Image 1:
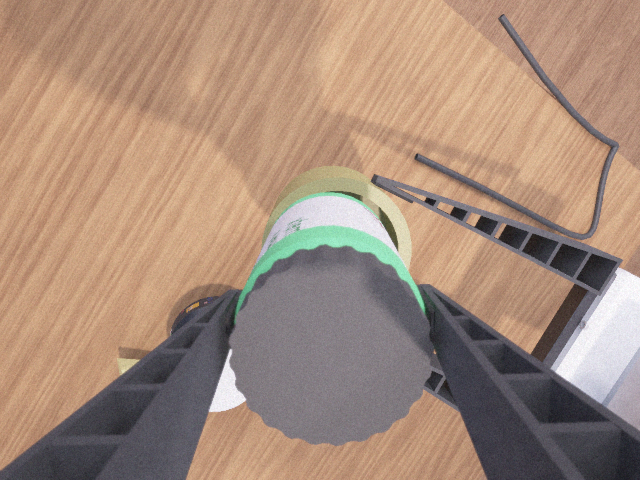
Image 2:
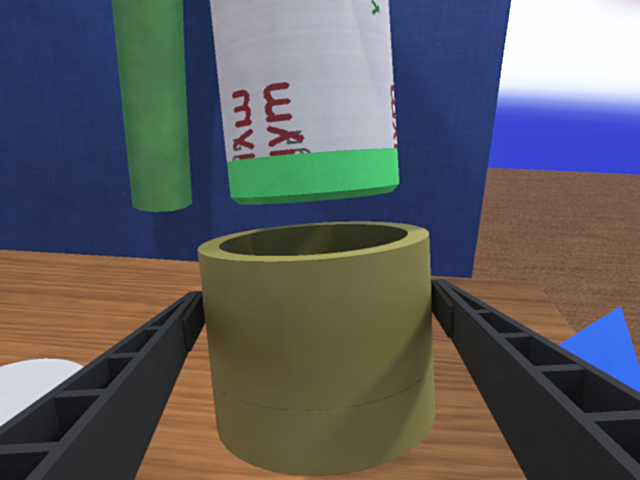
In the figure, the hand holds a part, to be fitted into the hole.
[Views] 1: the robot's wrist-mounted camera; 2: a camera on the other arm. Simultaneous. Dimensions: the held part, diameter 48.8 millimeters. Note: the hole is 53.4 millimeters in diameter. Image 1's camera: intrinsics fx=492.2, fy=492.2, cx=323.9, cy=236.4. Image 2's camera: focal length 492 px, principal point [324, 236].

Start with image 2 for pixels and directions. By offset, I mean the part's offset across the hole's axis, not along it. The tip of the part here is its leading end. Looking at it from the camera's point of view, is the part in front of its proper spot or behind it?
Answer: behind

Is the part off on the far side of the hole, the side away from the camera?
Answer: Yes

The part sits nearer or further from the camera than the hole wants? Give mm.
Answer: Further, 5.3 mm.

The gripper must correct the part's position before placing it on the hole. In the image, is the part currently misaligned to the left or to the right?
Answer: To the right

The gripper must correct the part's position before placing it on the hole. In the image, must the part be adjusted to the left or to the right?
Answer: To the left
